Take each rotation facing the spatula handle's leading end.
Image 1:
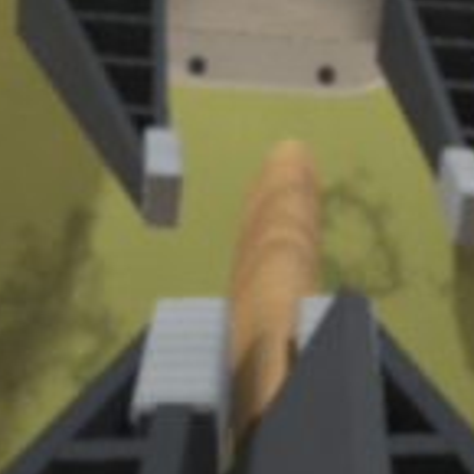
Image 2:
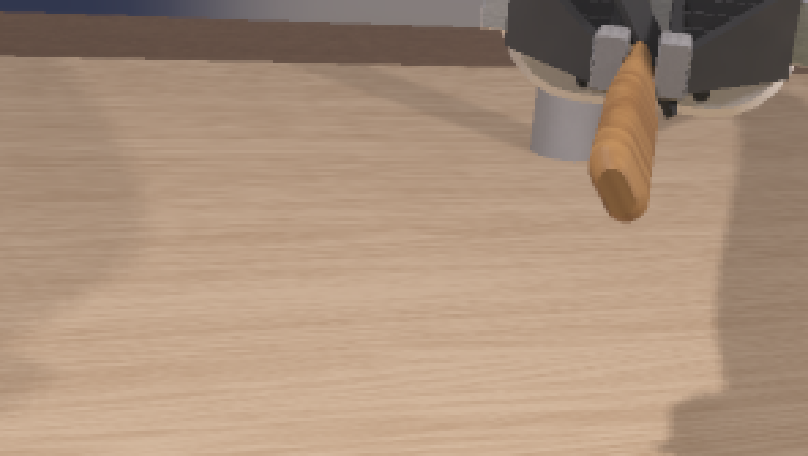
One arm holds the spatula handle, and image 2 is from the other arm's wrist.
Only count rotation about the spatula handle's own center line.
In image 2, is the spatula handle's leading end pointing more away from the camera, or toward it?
toward

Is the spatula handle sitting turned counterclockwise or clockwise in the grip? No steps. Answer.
counterclockwise

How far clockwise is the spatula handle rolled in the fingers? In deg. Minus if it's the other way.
-32
